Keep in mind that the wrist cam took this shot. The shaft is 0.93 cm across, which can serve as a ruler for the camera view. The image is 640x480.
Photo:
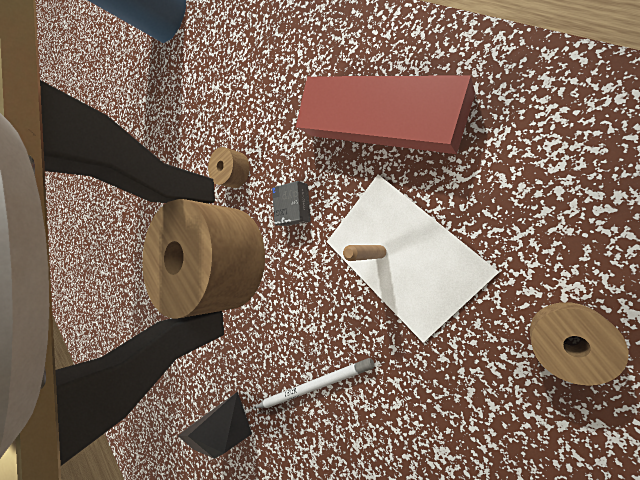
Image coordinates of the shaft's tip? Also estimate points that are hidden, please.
[348, 253]
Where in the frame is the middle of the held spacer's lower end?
[228, 258]
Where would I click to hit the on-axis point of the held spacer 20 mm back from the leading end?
[174, 257]
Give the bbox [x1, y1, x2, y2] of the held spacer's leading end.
[197, 208, 265, 308]
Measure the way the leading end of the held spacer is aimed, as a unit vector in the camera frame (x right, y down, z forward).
[0.54, 0.06, 0.84]
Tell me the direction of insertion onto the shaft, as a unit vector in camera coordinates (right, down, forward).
[0.54, 0.02, 0.84]
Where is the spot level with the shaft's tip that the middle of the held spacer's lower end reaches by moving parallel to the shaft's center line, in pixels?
[341, 253]
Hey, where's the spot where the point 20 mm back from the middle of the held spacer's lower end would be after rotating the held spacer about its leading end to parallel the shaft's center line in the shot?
[174, 260]
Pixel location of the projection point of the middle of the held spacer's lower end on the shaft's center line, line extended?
[237, 258]
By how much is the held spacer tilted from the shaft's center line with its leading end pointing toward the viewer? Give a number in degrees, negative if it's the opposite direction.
0
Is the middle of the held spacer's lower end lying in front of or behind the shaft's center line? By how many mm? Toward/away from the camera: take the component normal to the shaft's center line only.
Behind, 5 mm
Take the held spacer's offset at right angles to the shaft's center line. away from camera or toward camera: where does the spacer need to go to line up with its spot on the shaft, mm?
toward camera, 5 mm
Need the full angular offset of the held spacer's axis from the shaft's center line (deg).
2°
